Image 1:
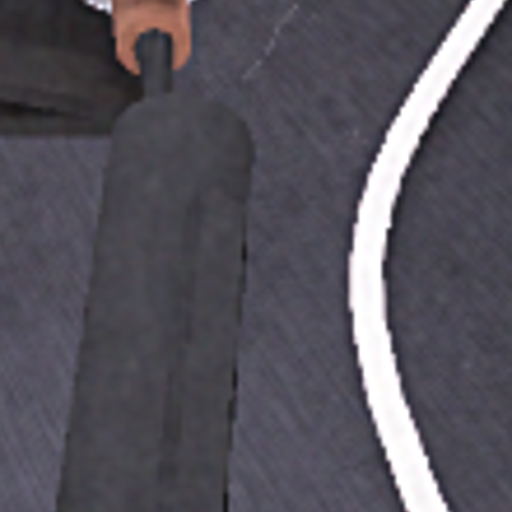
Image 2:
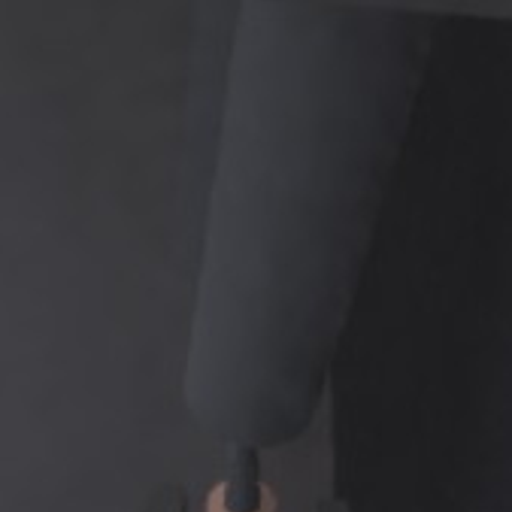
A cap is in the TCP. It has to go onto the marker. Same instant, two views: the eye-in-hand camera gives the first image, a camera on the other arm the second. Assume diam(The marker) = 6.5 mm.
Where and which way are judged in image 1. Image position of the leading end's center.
[181, 144]
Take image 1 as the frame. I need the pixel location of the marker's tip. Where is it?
[161, 113]
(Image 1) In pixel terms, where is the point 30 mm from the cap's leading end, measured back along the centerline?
[144, 479]
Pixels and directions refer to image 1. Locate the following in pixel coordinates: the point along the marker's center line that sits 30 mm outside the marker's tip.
[196, 413]
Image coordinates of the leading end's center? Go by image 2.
[251, 395]
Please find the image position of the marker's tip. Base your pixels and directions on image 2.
[244, 434]
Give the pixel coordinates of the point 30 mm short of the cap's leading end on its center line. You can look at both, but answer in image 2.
[325, 66]
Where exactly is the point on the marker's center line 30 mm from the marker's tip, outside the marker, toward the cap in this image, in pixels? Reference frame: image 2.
[258, 83]
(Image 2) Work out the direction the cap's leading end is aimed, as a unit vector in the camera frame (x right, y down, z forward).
[-0.13, 0.60, 0.79]
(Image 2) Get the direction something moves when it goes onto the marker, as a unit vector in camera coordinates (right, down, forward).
[-0.02, 0.72, 0.70]
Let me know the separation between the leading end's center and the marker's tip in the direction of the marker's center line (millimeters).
3.0 mm
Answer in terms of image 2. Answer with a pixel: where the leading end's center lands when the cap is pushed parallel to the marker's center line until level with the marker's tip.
[249, 422]
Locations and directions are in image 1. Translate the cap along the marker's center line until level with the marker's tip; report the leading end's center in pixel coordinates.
[178, 119]
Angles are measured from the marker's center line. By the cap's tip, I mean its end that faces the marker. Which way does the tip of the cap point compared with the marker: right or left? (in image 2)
Left
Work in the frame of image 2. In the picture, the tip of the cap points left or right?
left
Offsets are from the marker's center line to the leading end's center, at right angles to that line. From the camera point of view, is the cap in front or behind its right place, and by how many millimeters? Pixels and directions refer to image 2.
Behind, 1.4 mm
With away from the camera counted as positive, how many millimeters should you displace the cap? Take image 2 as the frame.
-1.4 mm
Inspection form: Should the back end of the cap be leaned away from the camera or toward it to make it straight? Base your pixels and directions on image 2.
The back end should be leaned 8° away from the camera.
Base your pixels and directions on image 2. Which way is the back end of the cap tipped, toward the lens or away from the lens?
Toward the lens
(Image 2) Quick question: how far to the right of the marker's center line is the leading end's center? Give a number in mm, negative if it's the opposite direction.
0.4
